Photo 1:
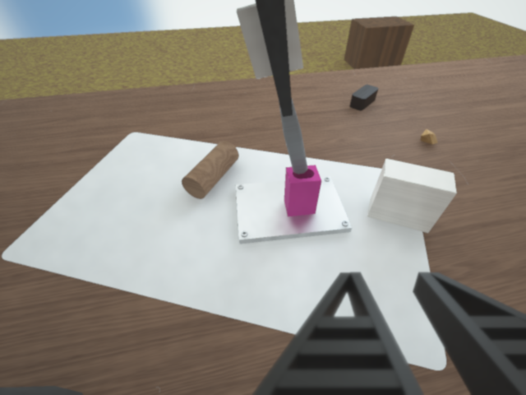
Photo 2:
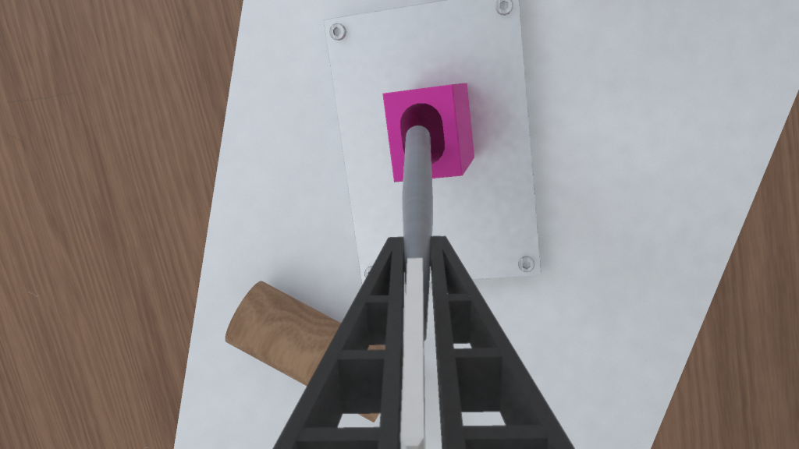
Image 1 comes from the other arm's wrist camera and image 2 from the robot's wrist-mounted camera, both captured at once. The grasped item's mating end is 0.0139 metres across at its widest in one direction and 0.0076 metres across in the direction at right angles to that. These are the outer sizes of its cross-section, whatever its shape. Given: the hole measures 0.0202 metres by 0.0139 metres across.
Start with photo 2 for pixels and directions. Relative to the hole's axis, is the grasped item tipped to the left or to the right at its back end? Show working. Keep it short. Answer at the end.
Leading end at (418, 142)
50 mm back along its center line: (417, 209)
If it were straight, that would be at (383, 163)
The difference has a component of 33.0 px to the right
At about 3.97 px/mm, that's 33.0 / 3.97 = 8.3 mm
Its back end leans asin(8.3 / 50) = 10° that way, so its leading end points to the left
Final answer: right

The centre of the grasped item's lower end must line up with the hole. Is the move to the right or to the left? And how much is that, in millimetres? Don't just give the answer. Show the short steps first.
Leading end at (418, 142), hole at (422, 134)
Gap along the axis ≈ 1.2 mm
Pushed straight in, it lands at (418, 142)
Its miss has a component of 3.5 px to the left
Scale that way ≈ 3.05 px/mm
Offset = 3.5 / 3.05 = 1.1 mm
Final answer: right, 1.1 mm

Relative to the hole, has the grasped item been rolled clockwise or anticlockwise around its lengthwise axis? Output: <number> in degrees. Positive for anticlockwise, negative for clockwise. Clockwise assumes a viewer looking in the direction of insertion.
-7

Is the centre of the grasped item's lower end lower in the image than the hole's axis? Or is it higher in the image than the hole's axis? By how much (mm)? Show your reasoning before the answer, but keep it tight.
Leading end at (418, 142), hole at (422, 134)
Gap along the axis ≈ 1.2 mm
Pushed straight in, it lands at (418, 142)
Its miss has a component of 7.5 px toward the bottom of the picture
Scale that way ≈ 3.1 px/mm
Offset = 7.5 / 3.1 = 2.4 mm
Final answer: lower, 2.4 mm

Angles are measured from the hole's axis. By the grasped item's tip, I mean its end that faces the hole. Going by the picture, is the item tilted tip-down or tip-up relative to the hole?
tip-up

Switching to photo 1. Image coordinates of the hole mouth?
(303, 173)

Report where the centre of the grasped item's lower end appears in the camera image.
(300, 171)

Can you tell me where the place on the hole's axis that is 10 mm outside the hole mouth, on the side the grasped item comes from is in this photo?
(304, 165)

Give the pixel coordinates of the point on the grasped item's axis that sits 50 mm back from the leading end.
(292, 131)

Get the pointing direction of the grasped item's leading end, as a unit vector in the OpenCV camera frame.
[0.23, 0.54, 0.81]

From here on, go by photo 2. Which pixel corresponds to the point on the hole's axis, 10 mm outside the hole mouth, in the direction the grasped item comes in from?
(417, 137)

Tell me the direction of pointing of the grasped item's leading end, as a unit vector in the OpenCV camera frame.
[0.03, -0.45, 0.89]

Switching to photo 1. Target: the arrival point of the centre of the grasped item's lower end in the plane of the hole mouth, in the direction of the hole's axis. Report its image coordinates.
(300, 172)

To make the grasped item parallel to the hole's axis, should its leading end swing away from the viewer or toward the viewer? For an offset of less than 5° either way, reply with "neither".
toward

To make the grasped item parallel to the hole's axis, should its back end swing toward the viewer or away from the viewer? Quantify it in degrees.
away, 12°
